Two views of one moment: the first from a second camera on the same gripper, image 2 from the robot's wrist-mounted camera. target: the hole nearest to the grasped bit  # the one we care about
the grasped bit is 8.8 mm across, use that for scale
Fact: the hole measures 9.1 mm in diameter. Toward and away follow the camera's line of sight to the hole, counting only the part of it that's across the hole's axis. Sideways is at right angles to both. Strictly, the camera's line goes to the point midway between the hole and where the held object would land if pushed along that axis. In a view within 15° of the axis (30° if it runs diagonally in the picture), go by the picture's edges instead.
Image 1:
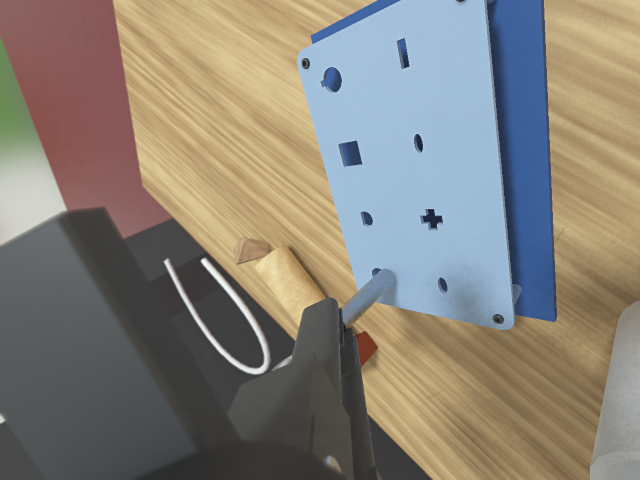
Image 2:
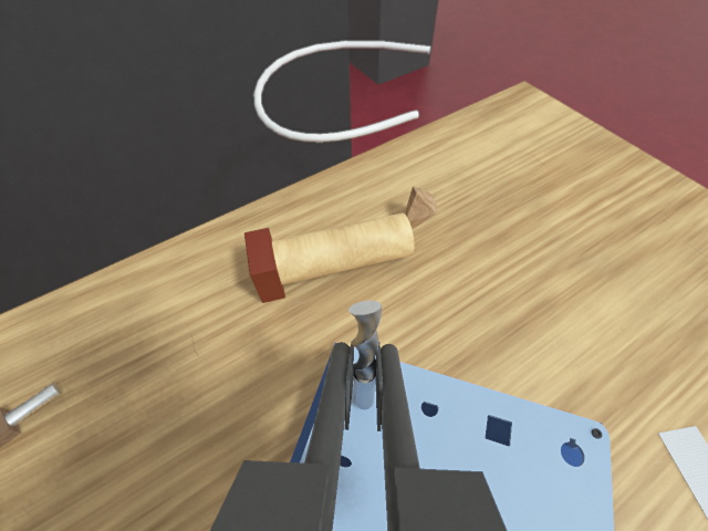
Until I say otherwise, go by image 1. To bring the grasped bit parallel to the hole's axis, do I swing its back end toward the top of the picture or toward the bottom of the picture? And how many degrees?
0°
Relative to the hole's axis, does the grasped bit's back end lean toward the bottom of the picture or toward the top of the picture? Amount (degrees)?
0°
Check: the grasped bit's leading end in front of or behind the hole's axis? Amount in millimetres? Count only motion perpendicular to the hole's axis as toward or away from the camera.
6 mm in front
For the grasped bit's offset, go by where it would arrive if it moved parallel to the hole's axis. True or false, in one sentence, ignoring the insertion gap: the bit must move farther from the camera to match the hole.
True, it must move farther from the camera.
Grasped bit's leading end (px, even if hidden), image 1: (388, 275)
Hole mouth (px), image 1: (379, 276)
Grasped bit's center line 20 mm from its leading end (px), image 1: (365, 297)
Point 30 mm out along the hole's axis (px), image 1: (342, 309)
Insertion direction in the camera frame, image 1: [0.65, -0.43, 0.63]
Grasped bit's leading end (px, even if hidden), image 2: (364, 400)
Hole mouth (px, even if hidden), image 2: (365, 387)
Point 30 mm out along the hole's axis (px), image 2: (365, 364)
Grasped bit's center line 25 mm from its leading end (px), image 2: (364, 384)
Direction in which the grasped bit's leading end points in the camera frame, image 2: [0.02, 0.56, 0.83]
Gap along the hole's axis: 1 mm
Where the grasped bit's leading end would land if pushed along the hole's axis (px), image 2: (364, 400)
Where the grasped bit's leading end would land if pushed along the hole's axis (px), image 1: (389, 275)
